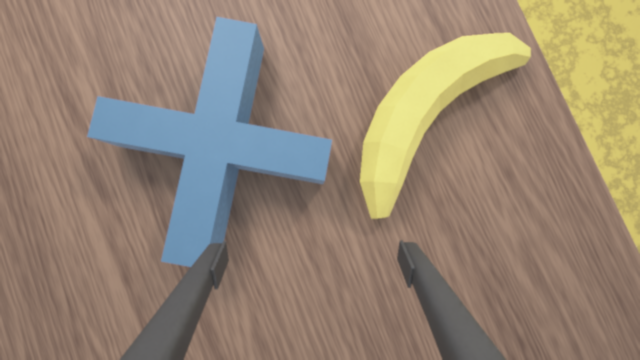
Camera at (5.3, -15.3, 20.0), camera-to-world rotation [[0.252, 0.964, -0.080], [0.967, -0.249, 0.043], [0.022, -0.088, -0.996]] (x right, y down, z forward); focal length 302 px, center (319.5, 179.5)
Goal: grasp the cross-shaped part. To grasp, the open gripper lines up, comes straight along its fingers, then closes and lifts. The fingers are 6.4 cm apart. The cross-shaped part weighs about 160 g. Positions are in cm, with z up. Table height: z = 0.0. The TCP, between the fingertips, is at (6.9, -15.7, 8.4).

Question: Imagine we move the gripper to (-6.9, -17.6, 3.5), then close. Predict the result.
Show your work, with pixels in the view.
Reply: Open fingertips: (163, 10) and (275, 11)
Their height above the table: 3.5 cm
Way in: clear.
Between the pads: nothing. They close 0.7 cm short of it.
Answer: The fingers miss it, and close on air.

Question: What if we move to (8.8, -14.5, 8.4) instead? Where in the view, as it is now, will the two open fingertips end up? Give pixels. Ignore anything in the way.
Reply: (270, 293) and (441, 291)

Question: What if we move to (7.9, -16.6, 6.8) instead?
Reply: (223, 275) and (373, 274)

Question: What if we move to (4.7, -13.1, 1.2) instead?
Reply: (293, 188) and (395, 188)

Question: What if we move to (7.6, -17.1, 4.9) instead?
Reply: (221, 263) and (353, 262)

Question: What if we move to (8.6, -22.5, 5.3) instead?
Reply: (110, 316) and (249, 314)

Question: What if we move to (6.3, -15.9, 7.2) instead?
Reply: (227, 235) and (381, 234)

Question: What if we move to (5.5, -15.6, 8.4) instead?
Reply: (220, 215) and (388, 215)

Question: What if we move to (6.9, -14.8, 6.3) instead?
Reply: (260, 238) and (403, 237)
